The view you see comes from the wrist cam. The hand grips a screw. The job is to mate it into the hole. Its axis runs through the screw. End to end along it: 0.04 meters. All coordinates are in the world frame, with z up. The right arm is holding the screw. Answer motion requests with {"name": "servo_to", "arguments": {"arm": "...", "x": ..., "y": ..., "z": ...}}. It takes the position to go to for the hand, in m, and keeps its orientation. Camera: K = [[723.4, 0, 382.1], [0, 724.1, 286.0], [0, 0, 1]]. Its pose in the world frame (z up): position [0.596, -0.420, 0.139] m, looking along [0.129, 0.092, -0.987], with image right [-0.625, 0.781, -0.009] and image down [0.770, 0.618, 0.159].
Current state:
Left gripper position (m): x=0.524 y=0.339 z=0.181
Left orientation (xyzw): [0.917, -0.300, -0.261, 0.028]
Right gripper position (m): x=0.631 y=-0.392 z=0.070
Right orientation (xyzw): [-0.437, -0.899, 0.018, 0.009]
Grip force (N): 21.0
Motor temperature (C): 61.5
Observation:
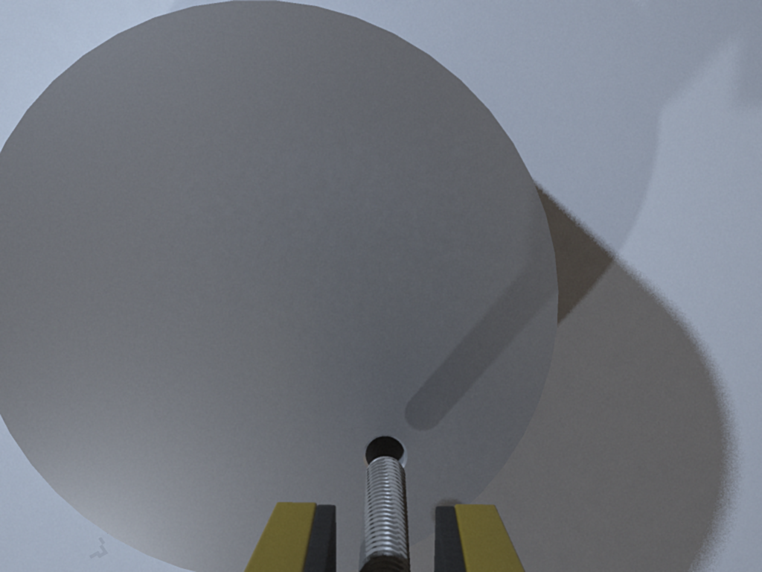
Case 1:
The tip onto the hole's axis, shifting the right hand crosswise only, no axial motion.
{"name": "servo_to", "arguments": {"arm": "right", "x": 0.631, "y": -0.392, "z": 0.070}}
